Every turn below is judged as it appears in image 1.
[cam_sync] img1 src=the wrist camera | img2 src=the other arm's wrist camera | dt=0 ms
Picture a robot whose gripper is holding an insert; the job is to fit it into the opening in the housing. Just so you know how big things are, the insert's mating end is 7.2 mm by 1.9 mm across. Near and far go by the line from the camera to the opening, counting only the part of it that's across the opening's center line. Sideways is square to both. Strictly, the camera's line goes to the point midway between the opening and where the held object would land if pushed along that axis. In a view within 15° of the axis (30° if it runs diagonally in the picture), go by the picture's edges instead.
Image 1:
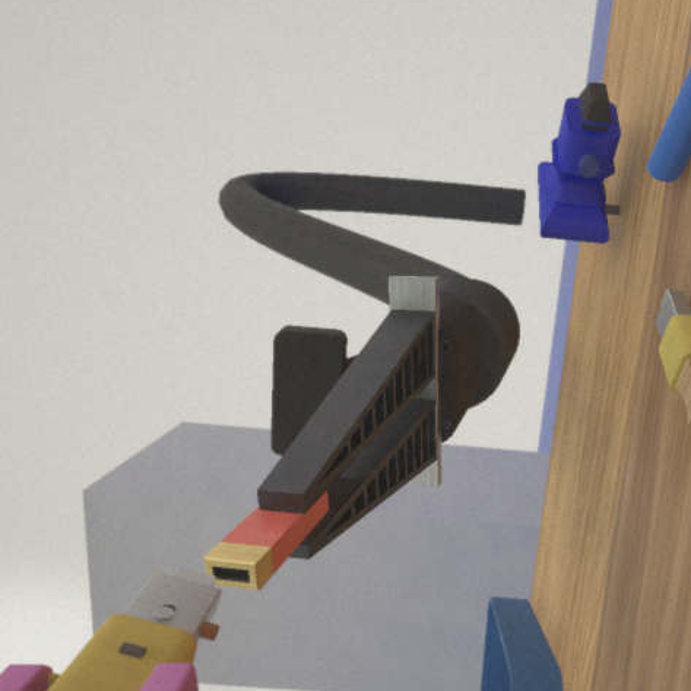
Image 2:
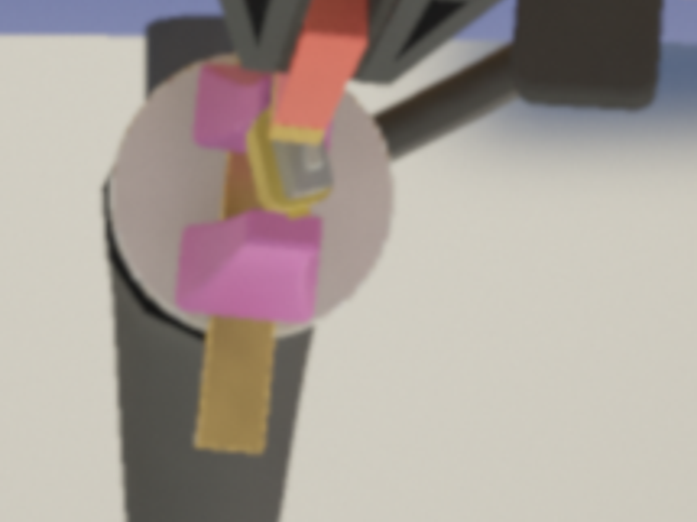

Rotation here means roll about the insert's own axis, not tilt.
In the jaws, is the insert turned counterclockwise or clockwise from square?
Clockwise
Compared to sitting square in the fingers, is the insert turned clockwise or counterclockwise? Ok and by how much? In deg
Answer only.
Clockwise, 19 deg
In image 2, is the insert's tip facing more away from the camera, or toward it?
Toward
